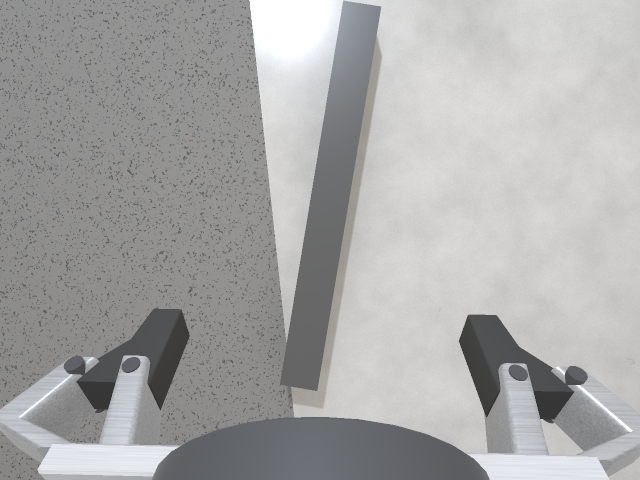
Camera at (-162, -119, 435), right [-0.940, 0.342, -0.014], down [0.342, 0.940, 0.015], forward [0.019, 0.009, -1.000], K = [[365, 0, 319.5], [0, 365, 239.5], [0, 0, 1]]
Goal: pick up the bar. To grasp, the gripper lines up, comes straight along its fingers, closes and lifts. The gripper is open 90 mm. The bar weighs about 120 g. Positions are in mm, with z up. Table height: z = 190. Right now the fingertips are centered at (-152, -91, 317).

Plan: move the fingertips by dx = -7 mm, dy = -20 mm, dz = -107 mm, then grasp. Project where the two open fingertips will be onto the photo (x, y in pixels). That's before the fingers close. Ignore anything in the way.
(251, 247) and (397, 250)

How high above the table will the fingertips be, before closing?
21 mm

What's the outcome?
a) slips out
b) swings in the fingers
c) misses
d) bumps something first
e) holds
e
